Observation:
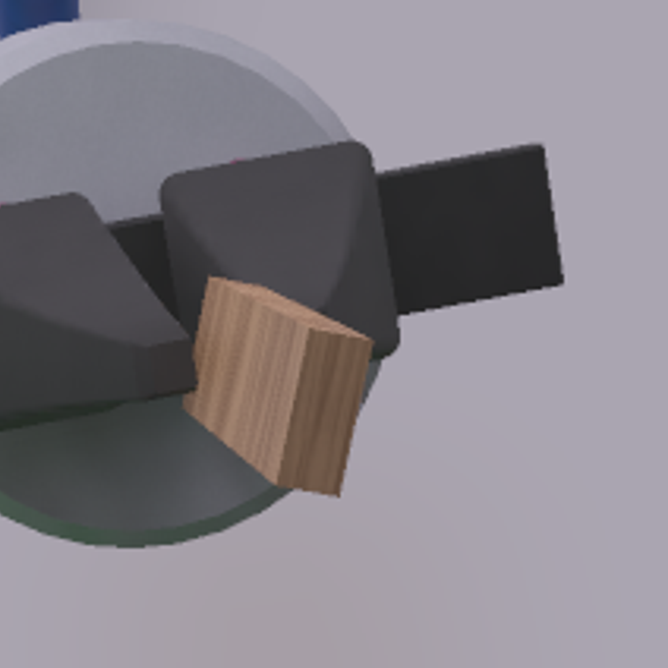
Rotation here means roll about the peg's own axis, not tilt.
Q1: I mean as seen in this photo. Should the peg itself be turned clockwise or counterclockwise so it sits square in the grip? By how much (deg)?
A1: Counterclockwise, 21 degrees
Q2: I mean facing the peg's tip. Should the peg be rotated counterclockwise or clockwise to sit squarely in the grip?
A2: Counterclockwise
